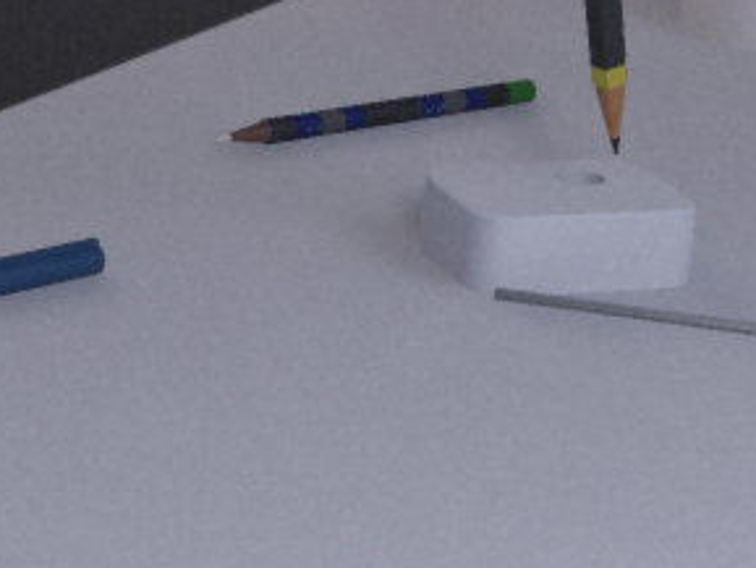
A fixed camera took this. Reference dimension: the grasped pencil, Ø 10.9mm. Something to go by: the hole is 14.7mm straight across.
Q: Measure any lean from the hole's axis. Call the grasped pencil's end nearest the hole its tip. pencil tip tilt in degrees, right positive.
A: 9.1

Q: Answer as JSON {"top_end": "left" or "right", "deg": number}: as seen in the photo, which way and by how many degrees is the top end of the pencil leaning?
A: {"top_end": "left", "deg": 9.1}

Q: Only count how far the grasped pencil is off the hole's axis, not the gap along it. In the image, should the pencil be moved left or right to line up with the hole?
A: Left

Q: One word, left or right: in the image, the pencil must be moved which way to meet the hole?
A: left

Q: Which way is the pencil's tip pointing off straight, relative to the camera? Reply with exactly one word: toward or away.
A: away
